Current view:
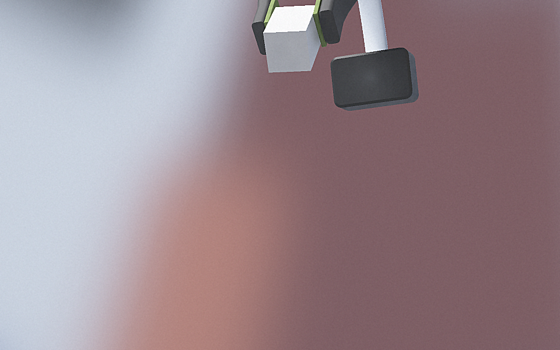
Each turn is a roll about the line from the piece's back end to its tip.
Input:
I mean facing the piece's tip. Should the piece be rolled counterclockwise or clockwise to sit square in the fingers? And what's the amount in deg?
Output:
7° counterclockwise
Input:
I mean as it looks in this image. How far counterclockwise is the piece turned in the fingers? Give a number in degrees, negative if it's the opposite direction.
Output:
-7
